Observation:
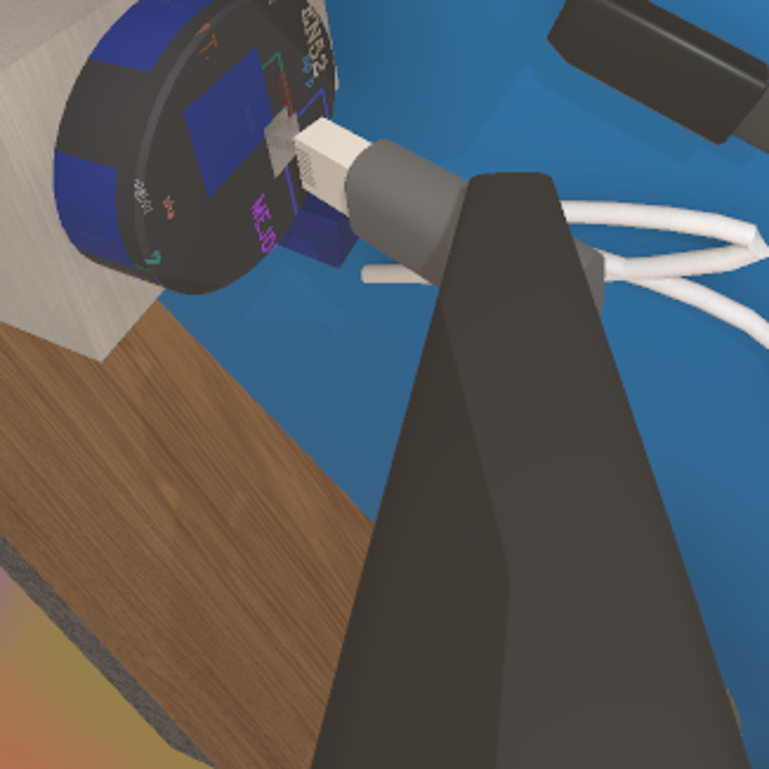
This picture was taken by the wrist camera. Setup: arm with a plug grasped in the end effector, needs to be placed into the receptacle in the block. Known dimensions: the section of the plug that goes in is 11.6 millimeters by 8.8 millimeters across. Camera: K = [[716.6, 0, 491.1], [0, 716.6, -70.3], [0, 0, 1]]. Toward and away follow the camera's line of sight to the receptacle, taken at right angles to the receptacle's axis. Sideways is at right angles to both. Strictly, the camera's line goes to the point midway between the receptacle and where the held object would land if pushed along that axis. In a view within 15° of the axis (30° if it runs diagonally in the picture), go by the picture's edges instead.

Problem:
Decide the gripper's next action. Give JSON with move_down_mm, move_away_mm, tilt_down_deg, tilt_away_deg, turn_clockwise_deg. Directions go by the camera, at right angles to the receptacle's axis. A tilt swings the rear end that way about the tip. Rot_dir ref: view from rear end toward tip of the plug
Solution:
{"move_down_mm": -0.3, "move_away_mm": 3.1, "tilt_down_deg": -12, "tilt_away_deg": 11, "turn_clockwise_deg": -2}

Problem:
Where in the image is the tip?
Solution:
(311, 151)

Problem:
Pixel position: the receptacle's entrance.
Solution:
(280, 142)

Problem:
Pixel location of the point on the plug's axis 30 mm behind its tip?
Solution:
(438, 225)

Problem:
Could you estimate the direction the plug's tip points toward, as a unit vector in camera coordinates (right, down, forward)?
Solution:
[-0.81, -0.22, 0.55]

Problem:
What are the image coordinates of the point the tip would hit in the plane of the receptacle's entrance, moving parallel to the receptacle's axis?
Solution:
(271, 141)
